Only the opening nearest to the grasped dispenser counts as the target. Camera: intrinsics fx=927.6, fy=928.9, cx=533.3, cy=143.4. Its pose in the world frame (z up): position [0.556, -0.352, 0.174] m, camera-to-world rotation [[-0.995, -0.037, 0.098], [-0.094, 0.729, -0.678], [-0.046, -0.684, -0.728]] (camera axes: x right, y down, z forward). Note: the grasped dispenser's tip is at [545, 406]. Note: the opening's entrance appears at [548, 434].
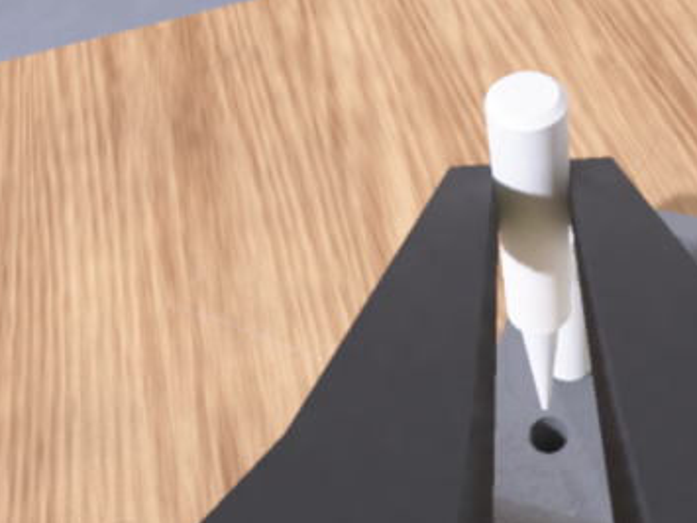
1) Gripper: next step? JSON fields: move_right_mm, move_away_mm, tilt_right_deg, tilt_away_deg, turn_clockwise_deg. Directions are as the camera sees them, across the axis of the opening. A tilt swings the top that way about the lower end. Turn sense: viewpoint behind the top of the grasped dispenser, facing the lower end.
{"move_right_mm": 0.1, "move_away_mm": -0.2, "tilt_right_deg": 0, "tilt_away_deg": 0, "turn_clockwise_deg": 0}

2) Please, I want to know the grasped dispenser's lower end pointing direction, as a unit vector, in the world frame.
[0.01, 0.00, -1.00]

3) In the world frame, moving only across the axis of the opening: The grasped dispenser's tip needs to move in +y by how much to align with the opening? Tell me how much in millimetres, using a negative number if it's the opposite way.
0

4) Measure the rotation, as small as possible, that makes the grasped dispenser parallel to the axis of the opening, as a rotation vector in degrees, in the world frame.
[0, 0, 0]
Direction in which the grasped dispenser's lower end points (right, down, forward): [0.04, 0.68, 0.73]
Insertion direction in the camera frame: [0.05, 0.68, 0.73]
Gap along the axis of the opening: 10 mm
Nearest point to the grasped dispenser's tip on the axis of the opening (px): [546, 406]
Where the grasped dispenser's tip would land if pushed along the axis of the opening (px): [547, 434]
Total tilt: 0°
